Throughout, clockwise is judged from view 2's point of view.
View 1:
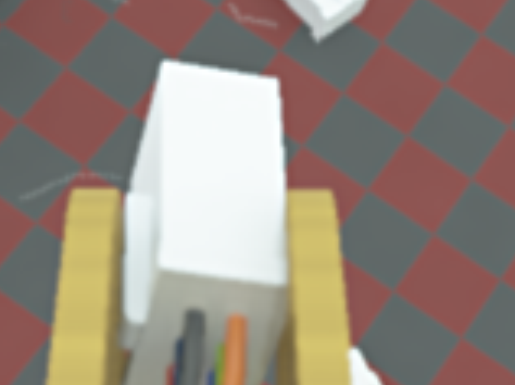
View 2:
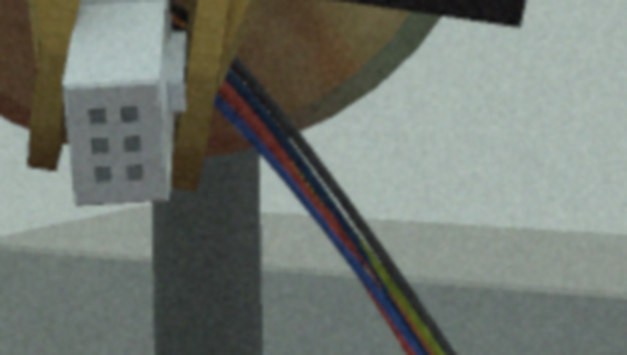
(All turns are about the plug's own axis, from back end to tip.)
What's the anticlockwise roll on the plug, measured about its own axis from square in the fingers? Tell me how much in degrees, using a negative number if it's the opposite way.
12
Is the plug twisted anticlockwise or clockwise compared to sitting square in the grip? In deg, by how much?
Anticlockwise, 12 degrees
